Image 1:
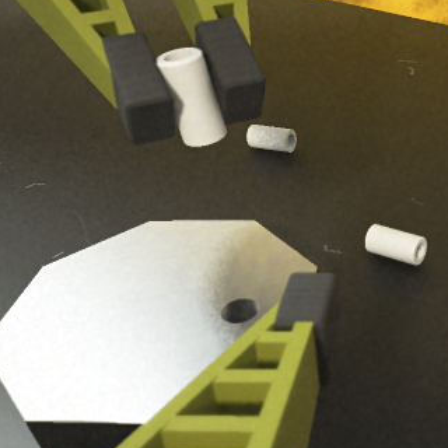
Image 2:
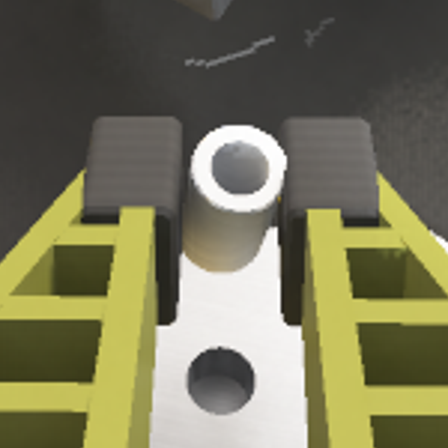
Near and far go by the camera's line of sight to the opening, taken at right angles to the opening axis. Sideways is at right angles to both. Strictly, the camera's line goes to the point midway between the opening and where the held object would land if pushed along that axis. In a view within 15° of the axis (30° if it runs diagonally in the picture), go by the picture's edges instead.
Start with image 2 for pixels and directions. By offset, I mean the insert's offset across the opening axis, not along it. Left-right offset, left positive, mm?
2 mm
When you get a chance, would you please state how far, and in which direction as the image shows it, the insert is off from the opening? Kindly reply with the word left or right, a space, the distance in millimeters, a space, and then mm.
left 2 mm
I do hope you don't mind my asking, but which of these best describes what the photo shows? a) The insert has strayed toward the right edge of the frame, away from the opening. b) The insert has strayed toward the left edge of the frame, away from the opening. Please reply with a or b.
b
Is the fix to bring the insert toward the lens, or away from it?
Toward the lens, 1 mm.
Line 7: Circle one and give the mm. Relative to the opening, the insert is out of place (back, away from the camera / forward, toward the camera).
Back, away from the camera, 1 mm
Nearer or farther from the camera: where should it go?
nearer
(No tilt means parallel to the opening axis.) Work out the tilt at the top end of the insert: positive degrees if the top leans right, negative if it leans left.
+4°
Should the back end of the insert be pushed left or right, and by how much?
Left, 4°
